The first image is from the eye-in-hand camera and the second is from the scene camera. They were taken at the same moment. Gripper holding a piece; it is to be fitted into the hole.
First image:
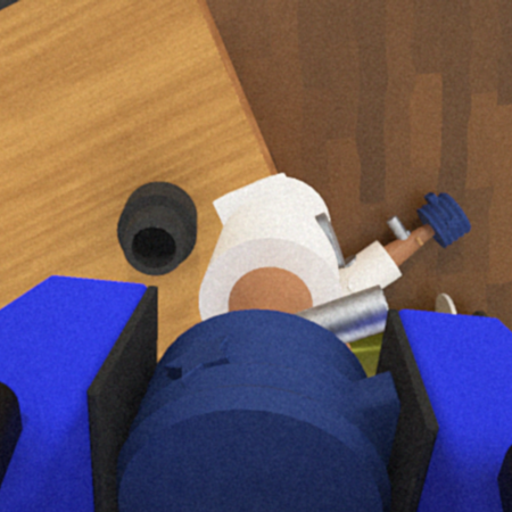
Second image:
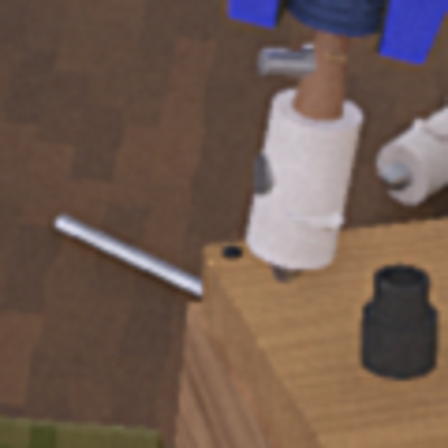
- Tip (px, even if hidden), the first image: [279, 215]
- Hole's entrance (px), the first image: [153, 248]
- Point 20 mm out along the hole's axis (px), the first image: [142, 296]
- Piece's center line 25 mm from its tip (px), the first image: [274, 269]
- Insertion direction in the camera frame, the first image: [-0.09, -0.42, 0.90]
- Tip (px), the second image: [283, 278]
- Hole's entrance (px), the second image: [401, 276]
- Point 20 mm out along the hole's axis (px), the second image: [405, 181]
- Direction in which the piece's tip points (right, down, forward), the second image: [-0.17, 0.95, 0.25]
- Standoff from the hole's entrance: 0.4 mm
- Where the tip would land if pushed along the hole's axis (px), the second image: [283, 280]
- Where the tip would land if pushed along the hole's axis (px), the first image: [279, 214]

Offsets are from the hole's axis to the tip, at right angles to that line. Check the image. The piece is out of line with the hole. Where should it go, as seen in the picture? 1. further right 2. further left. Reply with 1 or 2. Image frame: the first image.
2

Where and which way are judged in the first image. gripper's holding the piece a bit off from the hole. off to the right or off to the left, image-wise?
to the right

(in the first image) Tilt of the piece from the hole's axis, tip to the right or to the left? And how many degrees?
8.7° right

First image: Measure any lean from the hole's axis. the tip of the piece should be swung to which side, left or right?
left

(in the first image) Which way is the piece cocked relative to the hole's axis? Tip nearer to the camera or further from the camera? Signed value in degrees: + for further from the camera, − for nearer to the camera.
0.7

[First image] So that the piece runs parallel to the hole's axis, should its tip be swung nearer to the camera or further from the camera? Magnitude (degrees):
0.7° nearer

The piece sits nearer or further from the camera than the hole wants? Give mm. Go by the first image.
Nearer, 5.2 mm.

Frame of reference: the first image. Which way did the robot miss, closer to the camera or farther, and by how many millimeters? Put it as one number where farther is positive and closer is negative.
-5.2 mm
